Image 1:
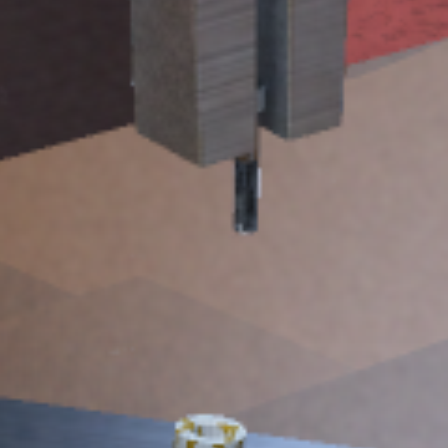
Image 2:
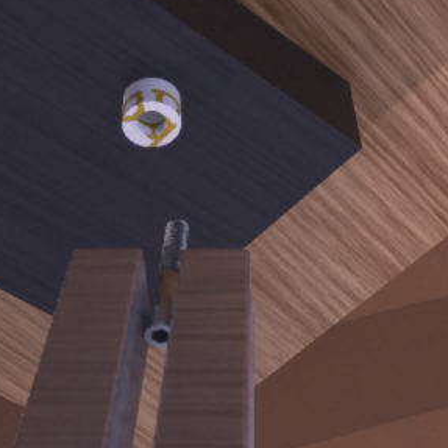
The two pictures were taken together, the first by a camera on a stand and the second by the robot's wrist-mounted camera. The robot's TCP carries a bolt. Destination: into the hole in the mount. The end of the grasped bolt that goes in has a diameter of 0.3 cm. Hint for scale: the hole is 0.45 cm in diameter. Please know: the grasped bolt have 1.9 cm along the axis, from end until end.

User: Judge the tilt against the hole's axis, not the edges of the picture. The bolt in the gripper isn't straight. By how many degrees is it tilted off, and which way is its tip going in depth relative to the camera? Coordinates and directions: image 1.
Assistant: 4°, tip away from the camera
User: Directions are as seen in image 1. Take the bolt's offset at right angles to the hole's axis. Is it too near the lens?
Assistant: No
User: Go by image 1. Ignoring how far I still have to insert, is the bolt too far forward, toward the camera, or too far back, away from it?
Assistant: It's too far back.
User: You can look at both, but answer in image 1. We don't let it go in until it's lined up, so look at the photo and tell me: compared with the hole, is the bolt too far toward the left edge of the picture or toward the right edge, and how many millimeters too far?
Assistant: Toward the right edge, 1.6 mm
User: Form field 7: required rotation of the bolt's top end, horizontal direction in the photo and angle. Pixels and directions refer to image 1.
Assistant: Right, 5°
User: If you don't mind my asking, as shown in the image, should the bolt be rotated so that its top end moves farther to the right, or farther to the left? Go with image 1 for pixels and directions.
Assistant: Its top end should move 5° farther to the right.
